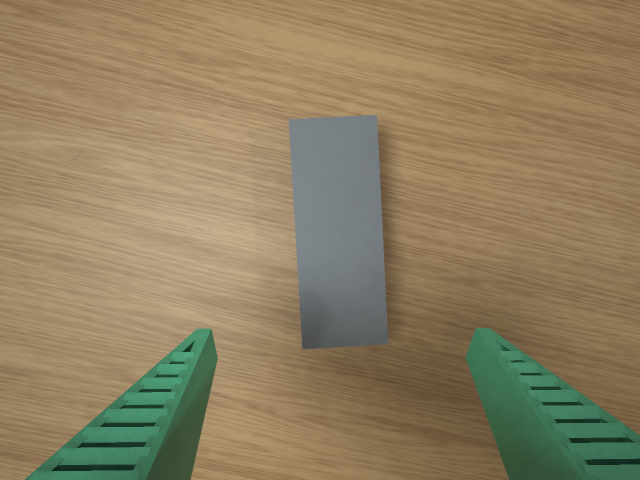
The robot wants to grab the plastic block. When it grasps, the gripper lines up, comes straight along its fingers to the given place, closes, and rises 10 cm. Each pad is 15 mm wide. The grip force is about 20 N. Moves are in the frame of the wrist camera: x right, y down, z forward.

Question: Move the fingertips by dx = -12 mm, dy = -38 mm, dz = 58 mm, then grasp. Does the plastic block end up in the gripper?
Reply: Yes
